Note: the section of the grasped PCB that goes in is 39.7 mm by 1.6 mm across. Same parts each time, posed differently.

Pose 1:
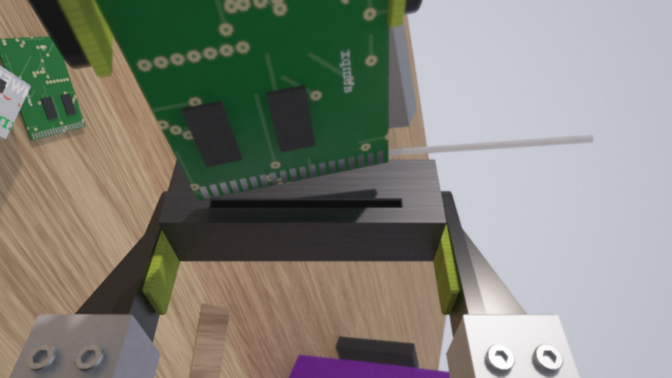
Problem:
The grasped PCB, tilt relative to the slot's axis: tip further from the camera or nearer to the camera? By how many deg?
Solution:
Nearer, 2°
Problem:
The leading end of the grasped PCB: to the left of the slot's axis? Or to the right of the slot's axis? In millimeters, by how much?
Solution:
Left, 2 mm
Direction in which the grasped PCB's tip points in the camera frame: [0.08, 0.63, 0.77]
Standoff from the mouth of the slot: 4 mm

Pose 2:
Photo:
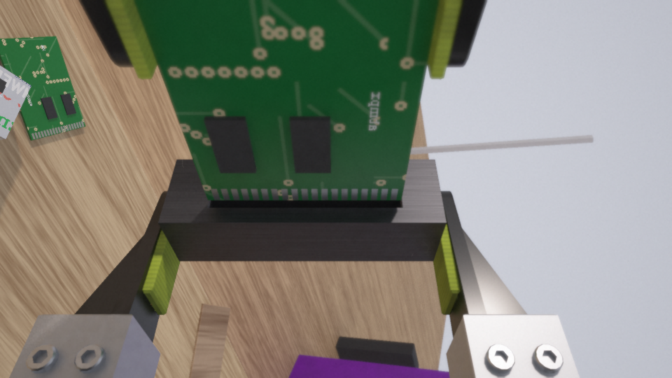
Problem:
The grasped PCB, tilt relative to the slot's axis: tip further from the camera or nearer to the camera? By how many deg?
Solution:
0°
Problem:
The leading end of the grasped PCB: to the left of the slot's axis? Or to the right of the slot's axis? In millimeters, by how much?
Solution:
0 mm
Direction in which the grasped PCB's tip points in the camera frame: [0.00, 0.62, 0.79]
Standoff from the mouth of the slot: 2 mm

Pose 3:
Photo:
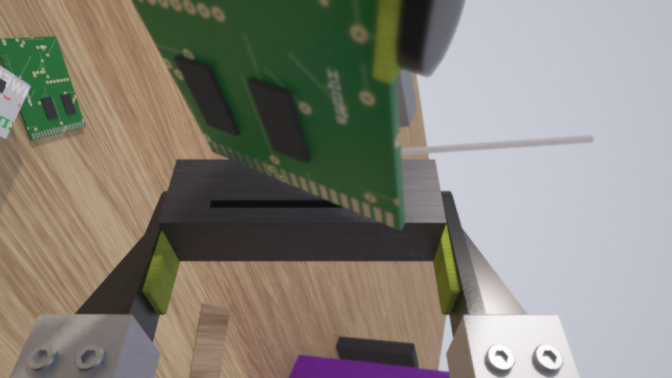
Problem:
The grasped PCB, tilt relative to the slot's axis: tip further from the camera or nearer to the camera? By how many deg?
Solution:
Nearer, 1°
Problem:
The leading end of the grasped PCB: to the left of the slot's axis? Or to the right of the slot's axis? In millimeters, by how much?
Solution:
Left, 1 mm
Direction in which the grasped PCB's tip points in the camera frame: [0.15, 0.61, 0.78]
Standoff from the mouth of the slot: 16 mm
